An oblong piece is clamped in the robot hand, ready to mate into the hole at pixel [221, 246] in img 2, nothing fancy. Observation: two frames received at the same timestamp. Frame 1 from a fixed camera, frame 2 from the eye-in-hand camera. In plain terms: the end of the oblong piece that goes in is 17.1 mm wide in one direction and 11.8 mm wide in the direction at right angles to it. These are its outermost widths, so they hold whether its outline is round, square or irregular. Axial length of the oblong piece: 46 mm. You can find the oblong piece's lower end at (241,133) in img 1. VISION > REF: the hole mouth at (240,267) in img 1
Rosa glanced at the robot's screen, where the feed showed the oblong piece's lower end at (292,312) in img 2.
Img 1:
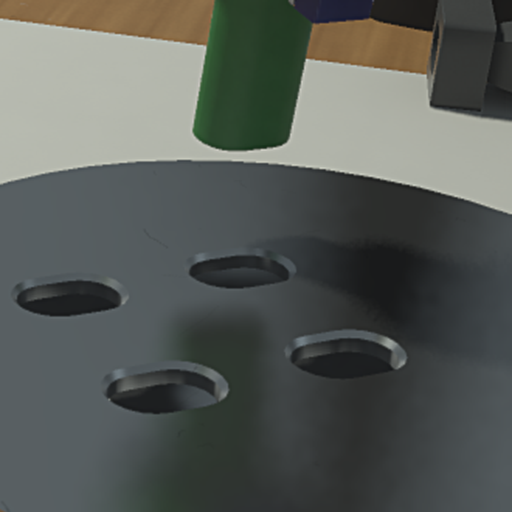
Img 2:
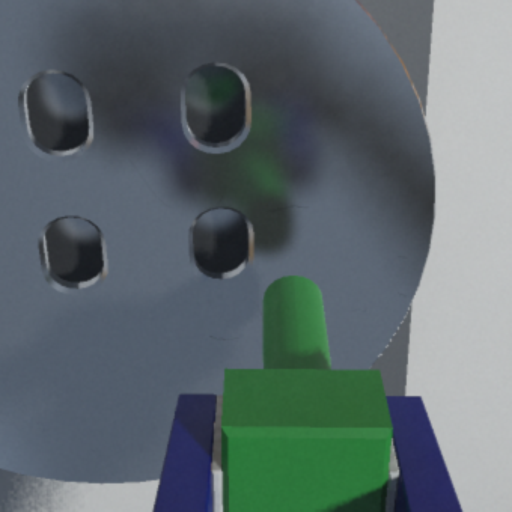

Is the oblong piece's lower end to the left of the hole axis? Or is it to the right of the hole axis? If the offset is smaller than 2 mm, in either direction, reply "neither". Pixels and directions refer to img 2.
Right
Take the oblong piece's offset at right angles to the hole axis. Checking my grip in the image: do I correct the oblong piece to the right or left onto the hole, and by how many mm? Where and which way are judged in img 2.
Left, 12 mm
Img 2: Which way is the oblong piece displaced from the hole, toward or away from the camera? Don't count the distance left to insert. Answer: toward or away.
away
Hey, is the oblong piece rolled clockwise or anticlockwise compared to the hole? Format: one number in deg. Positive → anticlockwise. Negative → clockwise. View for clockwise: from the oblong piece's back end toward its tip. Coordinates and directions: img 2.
-1.1
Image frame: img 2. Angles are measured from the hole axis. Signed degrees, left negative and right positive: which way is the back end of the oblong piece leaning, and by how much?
-6.0°
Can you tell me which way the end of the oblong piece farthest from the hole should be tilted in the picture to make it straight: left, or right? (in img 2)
Right
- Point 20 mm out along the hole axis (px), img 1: (254,156)
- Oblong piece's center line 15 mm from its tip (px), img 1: (256,51)
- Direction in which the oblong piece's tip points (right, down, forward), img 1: [-0.10, 0.82, 0.56]
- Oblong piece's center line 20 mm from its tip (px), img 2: (296,378)
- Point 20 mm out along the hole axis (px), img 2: (227,298)
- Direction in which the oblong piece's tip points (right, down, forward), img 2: [0.02, -0.39, 0.92]
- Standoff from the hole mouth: 18 mm
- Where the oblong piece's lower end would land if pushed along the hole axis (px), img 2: (280,264)
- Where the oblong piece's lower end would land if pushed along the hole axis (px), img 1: (228,232)
